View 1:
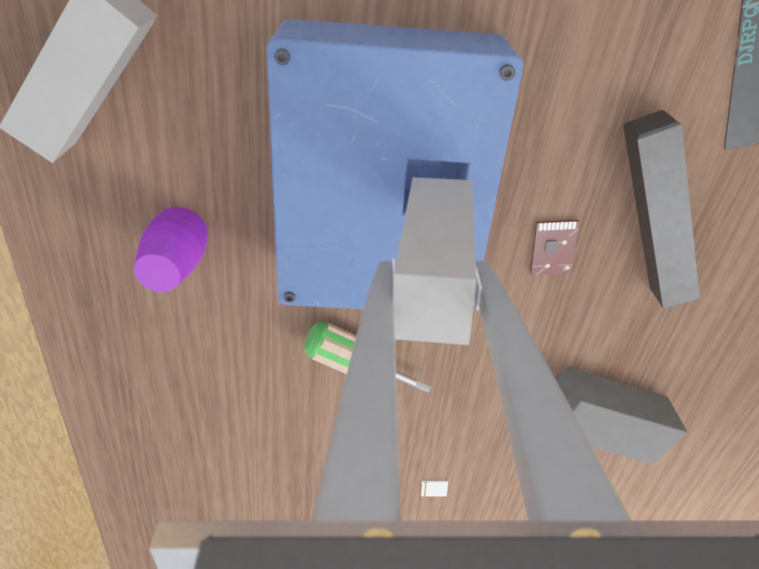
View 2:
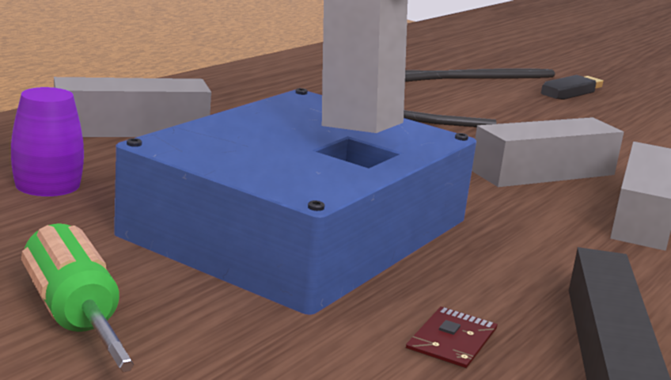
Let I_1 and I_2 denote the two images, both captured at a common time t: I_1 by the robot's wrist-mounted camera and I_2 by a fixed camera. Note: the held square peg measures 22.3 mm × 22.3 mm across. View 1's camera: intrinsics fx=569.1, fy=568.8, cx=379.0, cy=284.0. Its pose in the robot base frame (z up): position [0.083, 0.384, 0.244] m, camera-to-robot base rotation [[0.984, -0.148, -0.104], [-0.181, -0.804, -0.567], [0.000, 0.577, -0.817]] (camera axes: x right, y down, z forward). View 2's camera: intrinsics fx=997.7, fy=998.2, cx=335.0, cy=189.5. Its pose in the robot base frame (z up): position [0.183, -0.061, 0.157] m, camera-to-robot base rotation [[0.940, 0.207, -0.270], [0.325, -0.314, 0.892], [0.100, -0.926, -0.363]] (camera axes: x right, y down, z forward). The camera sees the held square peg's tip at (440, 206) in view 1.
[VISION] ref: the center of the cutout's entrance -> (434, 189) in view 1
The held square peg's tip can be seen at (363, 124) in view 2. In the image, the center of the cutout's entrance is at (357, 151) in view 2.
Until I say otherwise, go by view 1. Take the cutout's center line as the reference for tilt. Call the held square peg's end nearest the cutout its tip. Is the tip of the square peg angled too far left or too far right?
Too far right
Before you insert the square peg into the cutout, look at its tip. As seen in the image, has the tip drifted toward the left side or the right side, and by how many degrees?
The right side, 6.2 degrees
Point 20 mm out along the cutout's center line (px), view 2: (363, 100)
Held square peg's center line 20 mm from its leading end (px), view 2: (364, 70)
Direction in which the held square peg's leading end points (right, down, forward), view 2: [-0.02, 0.96, 0.26]
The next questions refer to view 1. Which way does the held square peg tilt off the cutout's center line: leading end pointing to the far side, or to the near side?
Far side
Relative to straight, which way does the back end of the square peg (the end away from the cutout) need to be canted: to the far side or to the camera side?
Far side
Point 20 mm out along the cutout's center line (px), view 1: (438, 213)
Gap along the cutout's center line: 11.6 mm
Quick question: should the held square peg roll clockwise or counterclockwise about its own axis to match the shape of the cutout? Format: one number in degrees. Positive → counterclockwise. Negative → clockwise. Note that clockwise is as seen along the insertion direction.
-3.8
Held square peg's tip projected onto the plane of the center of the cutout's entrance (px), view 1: (438, 192)
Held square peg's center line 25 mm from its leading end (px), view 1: (438, 235)
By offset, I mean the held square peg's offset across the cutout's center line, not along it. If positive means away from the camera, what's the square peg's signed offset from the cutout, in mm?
+1.8 mm
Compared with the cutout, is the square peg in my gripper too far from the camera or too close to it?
It's too far from the camera.
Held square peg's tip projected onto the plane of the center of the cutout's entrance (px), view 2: (359, 153)
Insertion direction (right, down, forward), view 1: [0.00, -0.58, 0.82]
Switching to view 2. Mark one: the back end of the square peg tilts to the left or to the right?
left
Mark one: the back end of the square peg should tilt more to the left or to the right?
right
